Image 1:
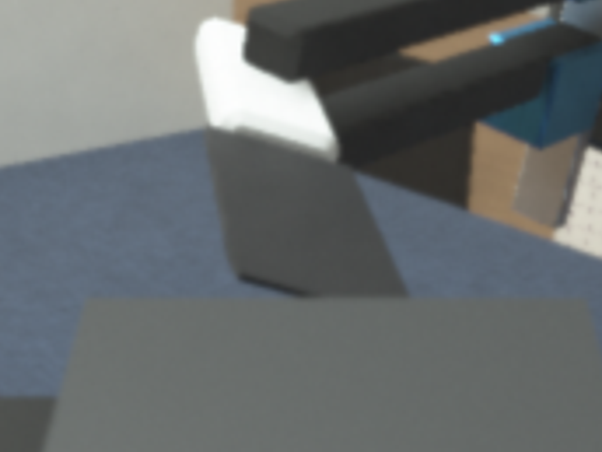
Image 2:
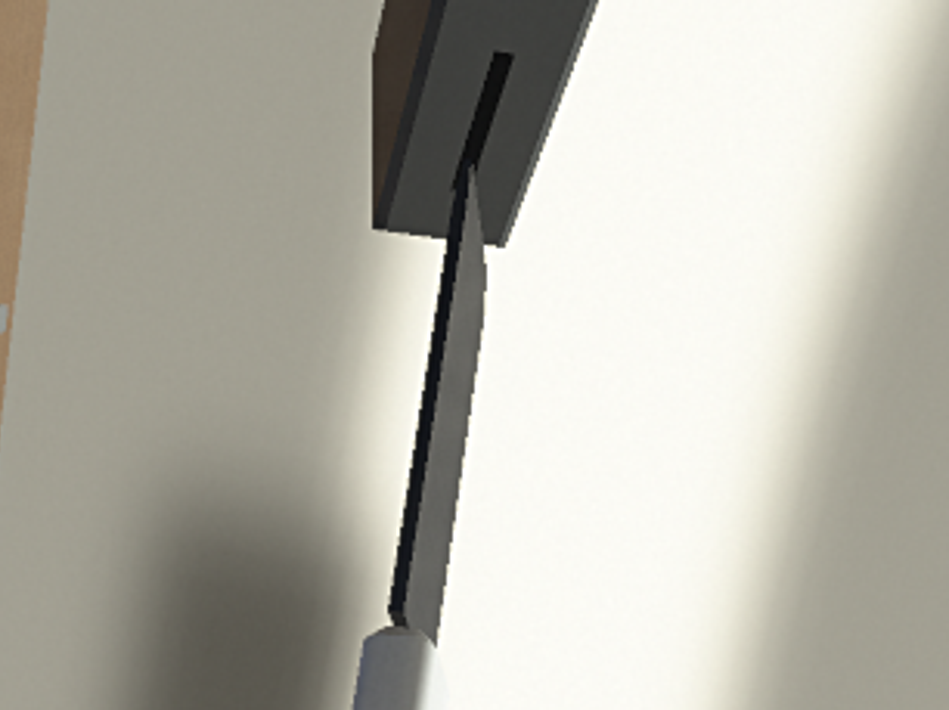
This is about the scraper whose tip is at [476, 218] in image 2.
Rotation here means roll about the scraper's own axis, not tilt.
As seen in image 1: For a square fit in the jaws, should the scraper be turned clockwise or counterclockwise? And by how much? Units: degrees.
counterclockwise, 10°

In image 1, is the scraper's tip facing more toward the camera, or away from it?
toward

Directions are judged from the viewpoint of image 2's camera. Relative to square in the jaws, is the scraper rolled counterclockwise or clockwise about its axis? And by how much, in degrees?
counterclockwise, 10°
